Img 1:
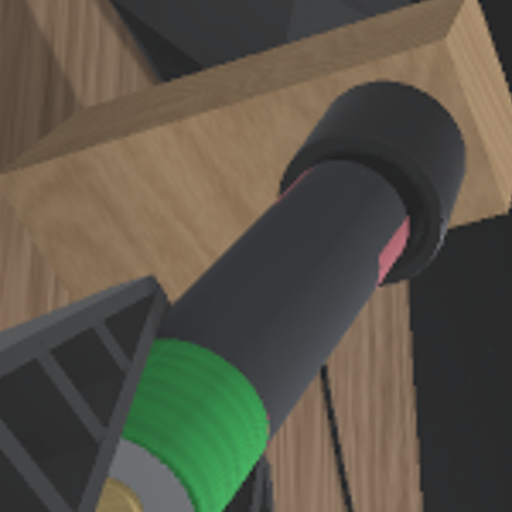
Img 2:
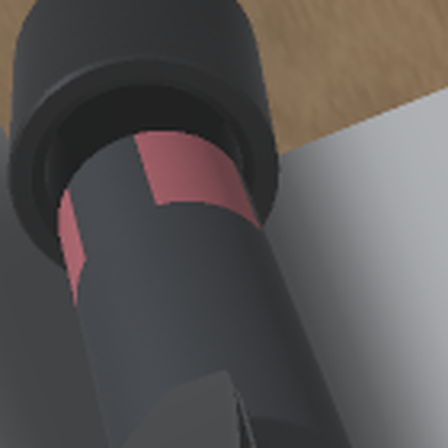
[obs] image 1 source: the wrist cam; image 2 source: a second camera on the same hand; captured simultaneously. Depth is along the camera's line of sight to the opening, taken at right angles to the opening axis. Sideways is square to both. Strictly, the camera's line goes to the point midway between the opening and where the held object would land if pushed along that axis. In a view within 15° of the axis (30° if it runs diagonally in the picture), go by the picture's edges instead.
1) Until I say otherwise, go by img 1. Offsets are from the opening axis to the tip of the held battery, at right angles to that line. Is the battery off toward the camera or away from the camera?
toward the camera

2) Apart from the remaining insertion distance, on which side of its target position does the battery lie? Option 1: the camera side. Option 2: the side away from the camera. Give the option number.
1

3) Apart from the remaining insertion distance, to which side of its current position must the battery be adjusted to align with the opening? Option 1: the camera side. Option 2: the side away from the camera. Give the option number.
2

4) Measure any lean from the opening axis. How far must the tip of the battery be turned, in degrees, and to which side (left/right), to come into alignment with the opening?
6.6 degrees, left

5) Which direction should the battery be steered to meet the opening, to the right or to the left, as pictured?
It should be steered to the right.

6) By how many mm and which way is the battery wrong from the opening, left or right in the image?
1.3 mm left
